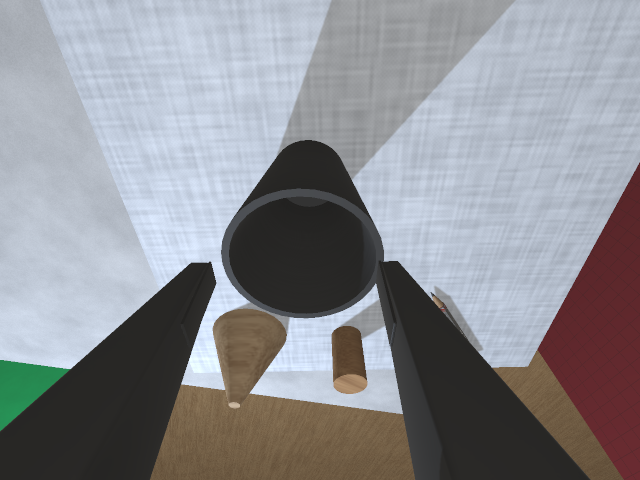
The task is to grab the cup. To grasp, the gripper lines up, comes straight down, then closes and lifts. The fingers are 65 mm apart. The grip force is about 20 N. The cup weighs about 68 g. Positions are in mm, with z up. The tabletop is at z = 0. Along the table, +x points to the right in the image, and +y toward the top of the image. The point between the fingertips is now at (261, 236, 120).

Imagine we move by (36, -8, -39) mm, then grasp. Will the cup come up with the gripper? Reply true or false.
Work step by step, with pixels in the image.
Open fingertips: (307, 235) and (434, 234)
Their height above the table: 81 mm
Way in: clear.
The fingers overlap it by 20 mm from their tips.
Width at the pads: 5 mm
Once gripped, the pads press on it about 10° from head-on.
Weight: about 68 g
Center of mass: (306, 208), 34 mm horizontally from the middle of where it's gripped
The pads can hold that.
Answer: true
